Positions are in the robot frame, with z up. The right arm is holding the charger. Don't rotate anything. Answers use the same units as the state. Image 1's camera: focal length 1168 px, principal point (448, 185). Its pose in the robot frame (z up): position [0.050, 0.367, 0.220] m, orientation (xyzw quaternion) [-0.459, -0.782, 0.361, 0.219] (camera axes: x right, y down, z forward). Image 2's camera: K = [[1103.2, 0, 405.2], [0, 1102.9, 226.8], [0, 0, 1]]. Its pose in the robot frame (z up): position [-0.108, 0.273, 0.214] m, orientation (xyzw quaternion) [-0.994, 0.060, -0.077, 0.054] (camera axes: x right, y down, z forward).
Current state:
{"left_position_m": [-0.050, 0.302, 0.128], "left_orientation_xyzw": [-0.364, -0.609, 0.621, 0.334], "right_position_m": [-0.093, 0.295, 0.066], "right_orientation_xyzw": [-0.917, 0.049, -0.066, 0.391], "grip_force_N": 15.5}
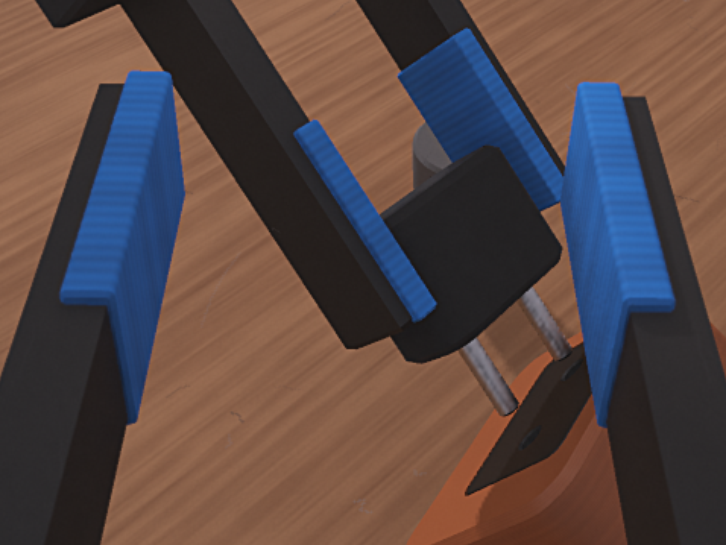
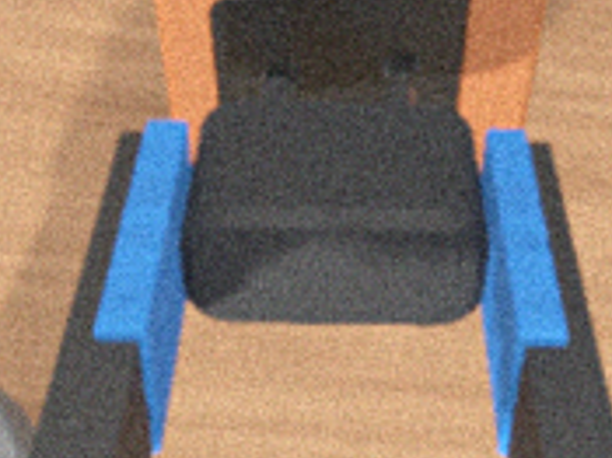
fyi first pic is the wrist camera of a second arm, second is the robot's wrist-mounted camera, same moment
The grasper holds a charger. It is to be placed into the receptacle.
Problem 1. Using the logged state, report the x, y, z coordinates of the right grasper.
[-0.093, 0.295, 0.066]
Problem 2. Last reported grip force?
15.5 N
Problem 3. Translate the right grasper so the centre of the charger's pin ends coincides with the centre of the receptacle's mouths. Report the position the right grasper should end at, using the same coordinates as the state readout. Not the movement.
[-0.092, 0.299, 0.063]
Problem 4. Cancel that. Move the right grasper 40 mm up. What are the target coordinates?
[-0.093, 0.295, 0.106]
